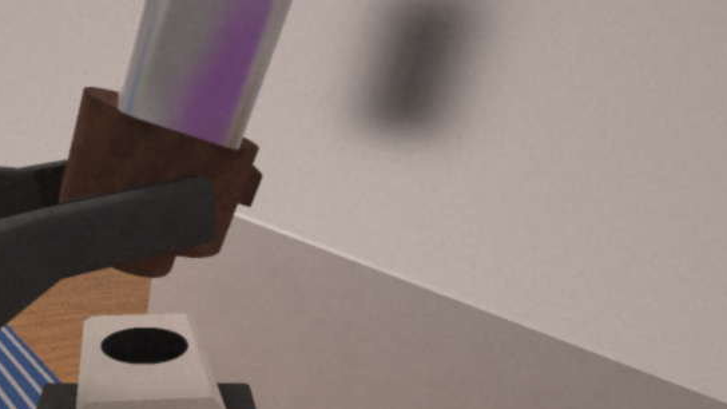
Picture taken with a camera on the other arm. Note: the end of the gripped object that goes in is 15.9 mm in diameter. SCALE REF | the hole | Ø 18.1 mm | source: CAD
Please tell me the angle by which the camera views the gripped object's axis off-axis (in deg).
71

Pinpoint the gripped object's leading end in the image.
(130, 259)

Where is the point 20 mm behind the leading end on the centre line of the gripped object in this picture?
(162, 153)

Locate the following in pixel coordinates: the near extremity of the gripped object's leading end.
(129, 274)

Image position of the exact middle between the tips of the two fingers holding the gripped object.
(169, 187)

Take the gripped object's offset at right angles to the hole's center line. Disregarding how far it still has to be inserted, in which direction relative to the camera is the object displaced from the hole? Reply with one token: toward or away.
toward

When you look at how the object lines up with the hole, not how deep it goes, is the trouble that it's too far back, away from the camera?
No

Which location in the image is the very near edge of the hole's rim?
(145, 363)

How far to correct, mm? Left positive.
-2.5 mm

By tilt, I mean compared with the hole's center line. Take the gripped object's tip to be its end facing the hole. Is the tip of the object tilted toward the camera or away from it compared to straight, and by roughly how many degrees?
Away from the camera, 3°

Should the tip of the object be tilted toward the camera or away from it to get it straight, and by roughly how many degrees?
Toward the camera, 3°

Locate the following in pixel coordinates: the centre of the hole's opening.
(144, 344)

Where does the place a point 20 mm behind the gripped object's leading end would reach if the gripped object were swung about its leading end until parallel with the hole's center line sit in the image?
(127, 146)

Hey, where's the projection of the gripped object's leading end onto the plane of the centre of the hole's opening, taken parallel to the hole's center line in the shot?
(132, 354)

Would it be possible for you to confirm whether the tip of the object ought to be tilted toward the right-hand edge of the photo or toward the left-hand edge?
It ought to be tilted toward the right-hand edge.

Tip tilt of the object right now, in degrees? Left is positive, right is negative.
+17°

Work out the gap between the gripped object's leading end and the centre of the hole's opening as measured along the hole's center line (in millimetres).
19.9
